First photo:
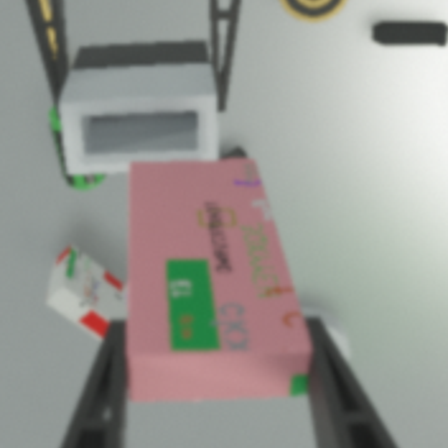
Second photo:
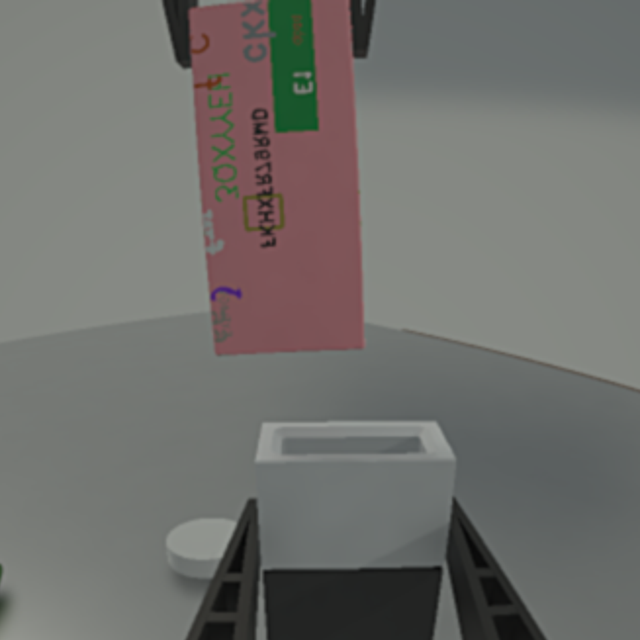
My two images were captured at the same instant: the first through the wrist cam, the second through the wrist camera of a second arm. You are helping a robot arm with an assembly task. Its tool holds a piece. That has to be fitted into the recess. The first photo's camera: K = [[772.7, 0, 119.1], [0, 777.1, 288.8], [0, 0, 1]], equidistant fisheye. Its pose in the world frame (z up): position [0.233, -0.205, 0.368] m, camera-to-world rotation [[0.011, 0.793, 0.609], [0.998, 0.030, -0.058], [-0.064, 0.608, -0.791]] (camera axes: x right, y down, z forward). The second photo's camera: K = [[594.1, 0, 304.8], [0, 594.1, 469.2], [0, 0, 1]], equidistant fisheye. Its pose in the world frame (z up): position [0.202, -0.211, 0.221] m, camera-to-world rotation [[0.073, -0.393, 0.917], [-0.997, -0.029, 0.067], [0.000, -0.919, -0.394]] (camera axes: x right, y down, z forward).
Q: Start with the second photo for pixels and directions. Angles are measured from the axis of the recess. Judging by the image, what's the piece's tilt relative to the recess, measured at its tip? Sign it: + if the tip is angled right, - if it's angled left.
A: 2.2°
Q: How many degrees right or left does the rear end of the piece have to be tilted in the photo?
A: 2.2° right.
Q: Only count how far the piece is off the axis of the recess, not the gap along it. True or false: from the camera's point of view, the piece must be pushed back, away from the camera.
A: False
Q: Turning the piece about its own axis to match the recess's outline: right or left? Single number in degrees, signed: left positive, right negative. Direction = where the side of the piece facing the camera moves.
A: -1.9
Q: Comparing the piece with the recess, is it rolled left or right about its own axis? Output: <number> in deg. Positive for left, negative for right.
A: 1.9
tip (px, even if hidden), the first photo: [192, 179]
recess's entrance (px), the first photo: [139, 135]
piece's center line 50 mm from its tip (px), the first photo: [208, 292]
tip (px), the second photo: [290, 346]
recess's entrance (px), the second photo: [353, 439]
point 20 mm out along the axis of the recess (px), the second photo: [354, 354]
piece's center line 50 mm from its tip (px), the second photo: [276, 118]
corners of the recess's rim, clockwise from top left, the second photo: [281, 429], [420, 428], [429, 449], [279, 451]
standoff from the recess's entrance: 21 mm
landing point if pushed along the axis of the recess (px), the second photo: [292, 433]
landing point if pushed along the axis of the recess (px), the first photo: [190, 145]
